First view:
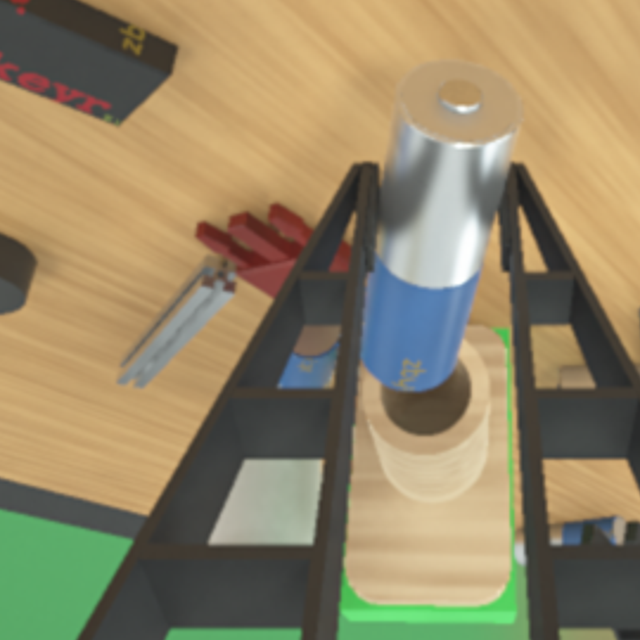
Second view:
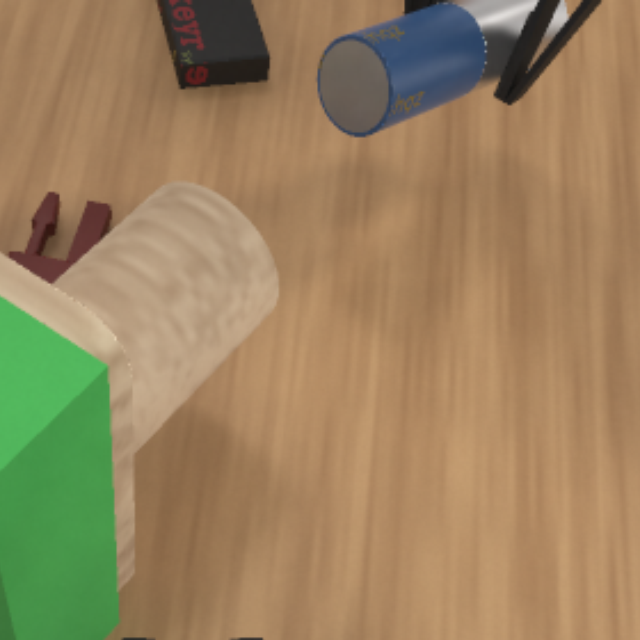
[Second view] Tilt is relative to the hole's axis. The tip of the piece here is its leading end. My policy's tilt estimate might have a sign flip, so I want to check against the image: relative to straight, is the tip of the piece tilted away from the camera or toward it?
The tip is tilted toward the camera.
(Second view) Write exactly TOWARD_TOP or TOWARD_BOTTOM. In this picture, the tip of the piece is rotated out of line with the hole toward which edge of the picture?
TOWARD_TOP
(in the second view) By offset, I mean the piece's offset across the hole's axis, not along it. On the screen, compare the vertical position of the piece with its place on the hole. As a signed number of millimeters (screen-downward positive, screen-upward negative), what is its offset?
-4.8 mm
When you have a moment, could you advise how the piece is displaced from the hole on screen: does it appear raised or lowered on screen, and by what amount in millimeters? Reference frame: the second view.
Raised, 4.8 mm
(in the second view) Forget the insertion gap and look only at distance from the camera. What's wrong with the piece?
Too close to the camera.
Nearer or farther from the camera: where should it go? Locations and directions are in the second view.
farther
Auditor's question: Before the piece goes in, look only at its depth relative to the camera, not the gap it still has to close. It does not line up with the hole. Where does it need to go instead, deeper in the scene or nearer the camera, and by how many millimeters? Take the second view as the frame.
Deeper in the scene, 6.5 mm
